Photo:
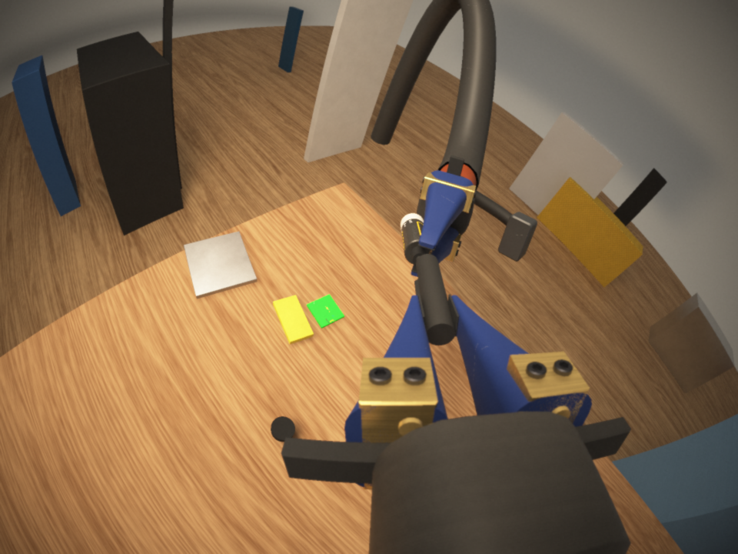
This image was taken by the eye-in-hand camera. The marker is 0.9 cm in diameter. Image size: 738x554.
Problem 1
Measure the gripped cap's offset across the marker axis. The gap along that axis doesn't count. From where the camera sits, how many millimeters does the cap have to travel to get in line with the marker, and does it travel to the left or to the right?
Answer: 3.5 mm, to the left
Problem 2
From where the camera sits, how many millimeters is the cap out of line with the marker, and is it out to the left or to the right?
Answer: 3.5 mm, to the right
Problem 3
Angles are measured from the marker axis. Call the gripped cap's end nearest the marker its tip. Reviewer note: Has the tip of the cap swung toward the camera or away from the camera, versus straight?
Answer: The tip has swung 3° toward the camera.
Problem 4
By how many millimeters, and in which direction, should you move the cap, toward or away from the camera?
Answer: 1.2 mm away from the camera
